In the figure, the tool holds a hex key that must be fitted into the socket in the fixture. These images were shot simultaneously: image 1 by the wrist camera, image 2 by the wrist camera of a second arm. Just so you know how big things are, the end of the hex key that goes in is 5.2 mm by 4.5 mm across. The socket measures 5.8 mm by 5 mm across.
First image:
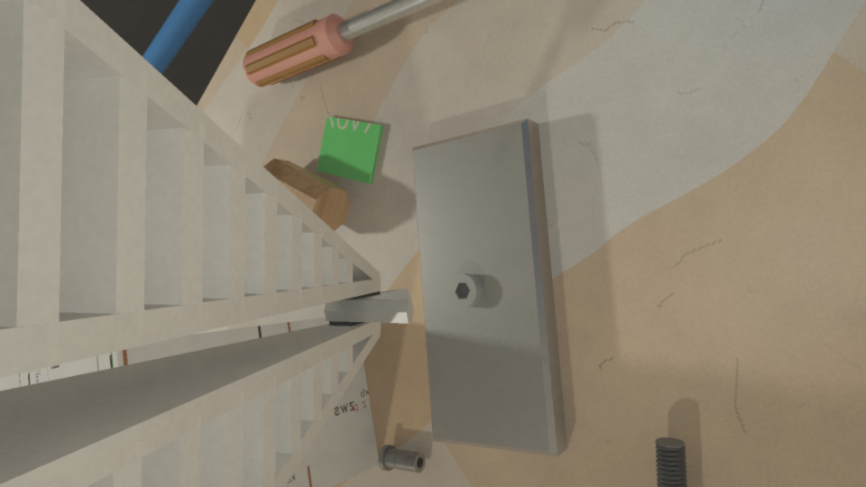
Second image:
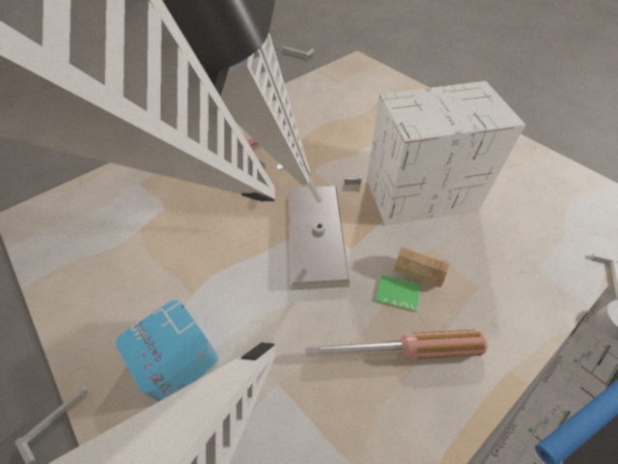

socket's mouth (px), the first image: (462, 290)
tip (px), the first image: (402, 296)
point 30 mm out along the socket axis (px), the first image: (407, 296)
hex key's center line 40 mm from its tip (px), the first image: (347, 308)
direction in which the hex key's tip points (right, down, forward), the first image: [0.25, 0.03, 0.97]
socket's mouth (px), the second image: (319, 226)
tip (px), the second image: (319, 201)
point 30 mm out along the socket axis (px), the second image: (319, 202)
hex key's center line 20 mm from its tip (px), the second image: (310, 184)
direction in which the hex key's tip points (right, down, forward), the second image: [0.37, 0.57, 0.73]
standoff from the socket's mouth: 31.9 mm
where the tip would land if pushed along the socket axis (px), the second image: (319, 225)
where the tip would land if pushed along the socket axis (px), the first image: (461, 290)
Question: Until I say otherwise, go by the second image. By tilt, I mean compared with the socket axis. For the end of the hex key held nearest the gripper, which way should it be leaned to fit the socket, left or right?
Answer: right
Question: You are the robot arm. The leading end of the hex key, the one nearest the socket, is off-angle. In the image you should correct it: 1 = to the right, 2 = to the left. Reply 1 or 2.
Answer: 2
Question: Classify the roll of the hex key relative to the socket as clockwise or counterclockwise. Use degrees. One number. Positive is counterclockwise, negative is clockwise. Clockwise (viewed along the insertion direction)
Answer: -5
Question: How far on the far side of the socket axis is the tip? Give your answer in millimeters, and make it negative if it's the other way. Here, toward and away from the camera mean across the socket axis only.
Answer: +0.1
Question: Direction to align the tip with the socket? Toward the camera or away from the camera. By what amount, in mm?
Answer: toward, 0.1 mm
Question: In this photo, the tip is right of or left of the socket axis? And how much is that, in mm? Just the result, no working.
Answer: right, 0.2 mm
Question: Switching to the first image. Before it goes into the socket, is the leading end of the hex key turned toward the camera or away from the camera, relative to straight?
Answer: away
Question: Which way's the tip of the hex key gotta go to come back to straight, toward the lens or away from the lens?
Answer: Toward
